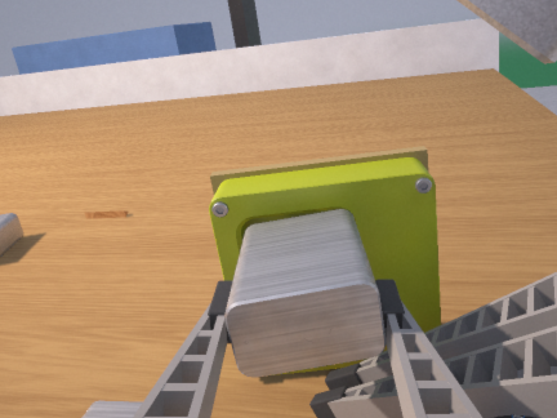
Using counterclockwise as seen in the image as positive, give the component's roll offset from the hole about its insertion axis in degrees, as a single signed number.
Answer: 3
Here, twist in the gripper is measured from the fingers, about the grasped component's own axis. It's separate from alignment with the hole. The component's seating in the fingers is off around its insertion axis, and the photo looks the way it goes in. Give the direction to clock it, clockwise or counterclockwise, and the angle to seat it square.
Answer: clockwise, 10°
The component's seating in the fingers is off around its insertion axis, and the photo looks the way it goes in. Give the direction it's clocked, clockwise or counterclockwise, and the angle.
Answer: counterclockwise, 10°
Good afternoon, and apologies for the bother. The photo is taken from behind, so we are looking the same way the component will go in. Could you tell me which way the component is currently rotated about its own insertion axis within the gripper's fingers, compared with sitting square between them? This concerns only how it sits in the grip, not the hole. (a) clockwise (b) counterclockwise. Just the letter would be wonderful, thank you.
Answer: b
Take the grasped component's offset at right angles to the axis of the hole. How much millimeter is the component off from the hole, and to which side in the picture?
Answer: 1.8 mm to the right
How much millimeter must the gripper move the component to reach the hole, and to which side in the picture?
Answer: 1.8 mm to the left
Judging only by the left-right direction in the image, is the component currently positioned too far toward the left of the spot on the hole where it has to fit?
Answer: No
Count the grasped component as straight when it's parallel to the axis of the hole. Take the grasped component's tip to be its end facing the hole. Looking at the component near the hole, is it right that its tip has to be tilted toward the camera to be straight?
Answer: Yes
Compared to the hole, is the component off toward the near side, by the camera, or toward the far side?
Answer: Toward the near side, 6.2 mm.
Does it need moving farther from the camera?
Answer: Yes.
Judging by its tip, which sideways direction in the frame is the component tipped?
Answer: Left
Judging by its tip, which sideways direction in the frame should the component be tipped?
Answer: Right
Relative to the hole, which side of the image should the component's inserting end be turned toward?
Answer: Right
